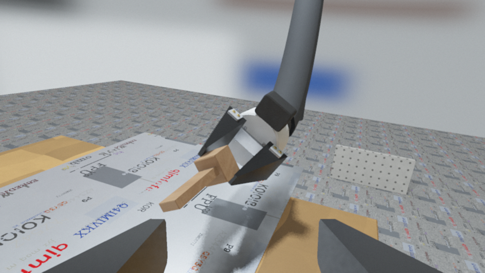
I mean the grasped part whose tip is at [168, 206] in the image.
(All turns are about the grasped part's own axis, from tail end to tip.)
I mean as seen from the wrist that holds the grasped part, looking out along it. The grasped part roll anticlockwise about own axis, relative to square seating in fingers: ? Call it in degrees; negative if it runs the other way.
29
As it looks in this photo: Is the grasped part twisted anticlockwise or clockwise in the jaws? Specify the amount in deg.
Clockwise, 29°
